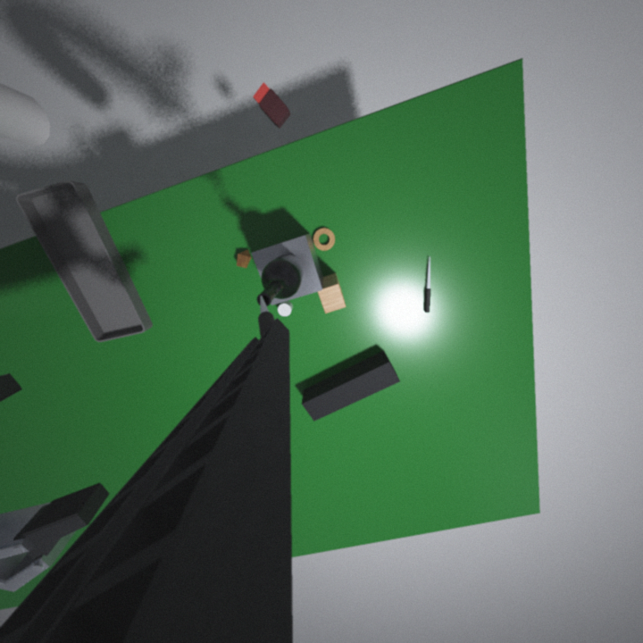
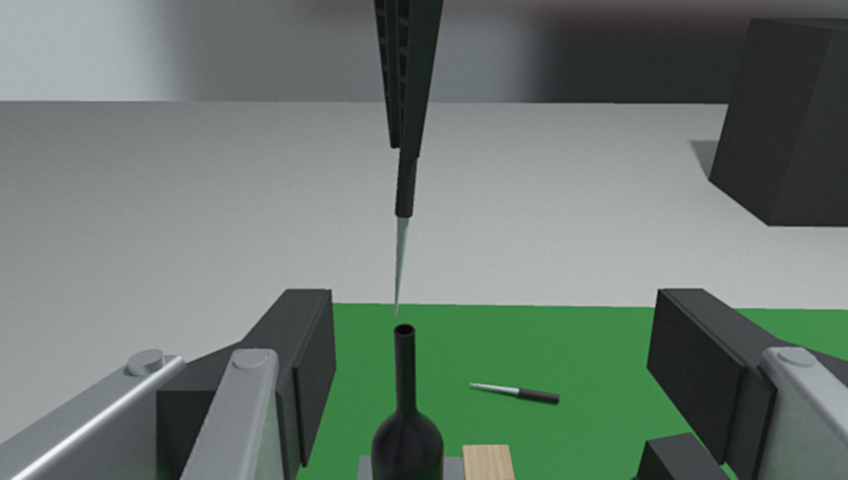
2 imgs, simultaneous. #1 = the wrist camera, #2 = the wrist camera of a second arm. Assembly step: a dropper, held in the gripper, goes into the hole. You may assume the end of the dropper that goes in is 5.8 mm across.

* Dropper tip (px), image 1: (261, 296)
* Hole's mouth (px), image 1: (263, 300)
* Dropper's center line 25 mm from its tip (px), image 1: (263, 306)
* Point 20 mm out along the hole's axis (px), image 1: (257, 308)
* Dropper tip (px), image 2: (395, 316)
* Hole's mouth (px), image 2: (404, 329)
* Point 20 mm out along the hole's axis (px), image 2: (403, 295)
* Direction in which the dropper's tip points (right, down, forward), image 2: [-0.09, 0.98, 0.19]
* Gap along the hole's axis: 6.8 mm
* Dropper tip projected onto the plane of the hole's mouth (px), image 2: (395, 328)
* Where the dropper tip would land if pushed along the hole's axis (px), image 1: (263, 294)
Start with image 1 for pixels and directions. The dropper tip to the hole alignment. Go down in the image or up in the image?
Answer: Down
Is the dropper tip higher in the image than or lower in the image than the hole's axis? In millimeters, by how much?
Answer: 4.6 mm higher
